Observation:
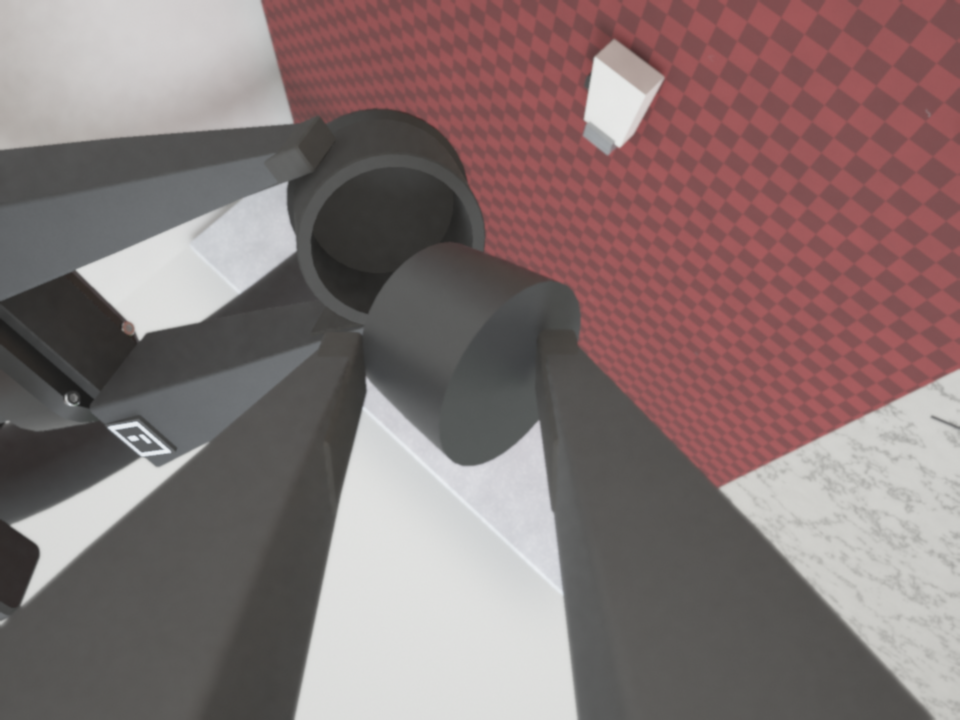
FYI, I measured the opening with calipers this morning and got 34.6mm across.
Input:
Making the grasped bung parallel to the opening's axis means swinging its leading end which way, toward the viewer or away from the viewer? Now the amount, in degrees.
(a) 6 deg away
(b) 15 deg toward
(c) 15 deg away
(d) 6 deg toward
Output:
c
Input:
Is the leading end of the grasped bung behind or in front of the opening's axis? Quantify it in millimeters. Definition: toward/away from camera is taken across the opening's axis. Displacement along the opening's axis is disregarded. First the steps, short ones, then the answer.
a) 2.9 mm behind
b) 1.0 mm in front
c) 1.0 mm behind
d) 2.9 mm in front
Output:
Leading end at (425, 320), opening at (393, 245)
Gap along the axis ≈ 28.3 mm
Pushed straight in, it lands at (404, 255)
Its miss has a component of 12.5 px away from the viewer
Scale that way ≈ 4.27 px/mm
Offset = 12.5 / 4.27 = 2.9 mm
=> a
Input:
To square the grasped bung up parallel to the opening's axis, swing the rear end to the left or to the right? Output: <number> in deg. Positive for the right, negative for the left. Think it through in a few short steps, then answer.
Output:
Leading end at (425, 320)
20 mm back along its center line: (504, 370)
If it were straight, that would be at (445, 379)
The difference has a component of 60.8 px to the right
At about 5.91 px/mm, that's 60.8 / 5.91 = 10.3 mm
Its rear end leans asin(10.3 / 20) = 31° that way, so its leading end points to the left
=> -31
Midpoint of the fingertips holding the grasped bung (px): (450, 362)
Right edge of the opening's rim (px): (470, 221)
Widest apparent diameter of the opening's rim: 163 px
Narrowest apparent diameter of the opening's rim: 148 px
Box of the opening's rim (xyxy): [310, 167, 472, 316]
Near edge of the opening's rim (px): (369, 170)
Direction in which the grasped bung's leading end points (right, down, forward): [-0.72, -0.46, 0.52]
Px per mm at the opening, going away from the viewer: 4.3
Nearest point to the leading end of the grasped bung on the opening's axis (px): (413, 309)
